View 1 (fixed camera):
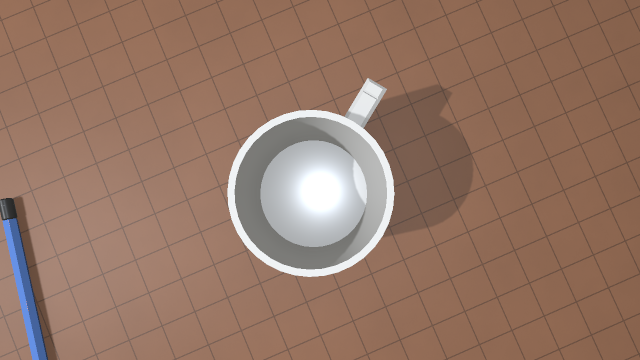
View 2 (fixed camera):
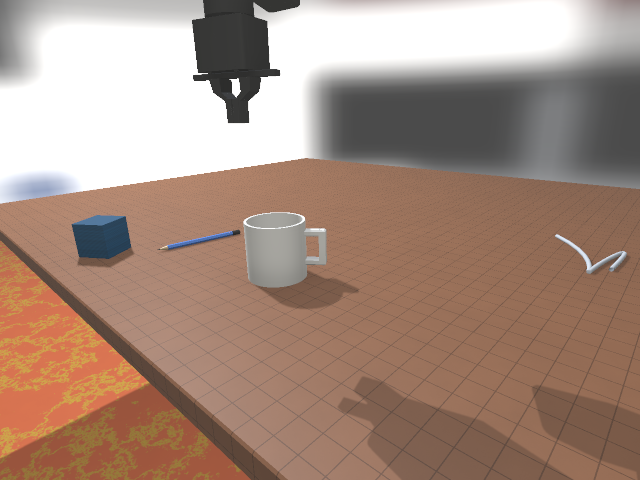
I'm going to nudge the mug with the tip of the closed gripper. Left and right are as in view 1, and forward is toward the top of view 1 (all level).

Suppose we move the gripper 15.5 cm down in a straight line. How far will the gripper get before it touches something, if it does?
All the way
